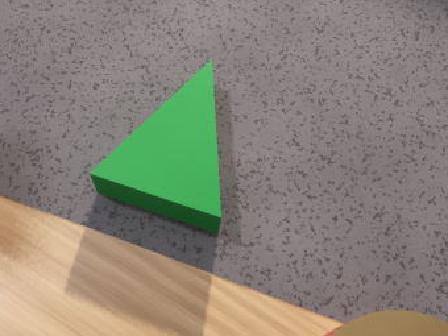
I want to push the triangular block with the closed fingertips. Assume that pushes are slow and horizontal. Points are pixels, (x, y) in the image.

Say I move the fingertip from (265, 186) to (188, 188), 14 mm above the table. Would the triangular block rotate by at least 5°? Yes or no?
Yes
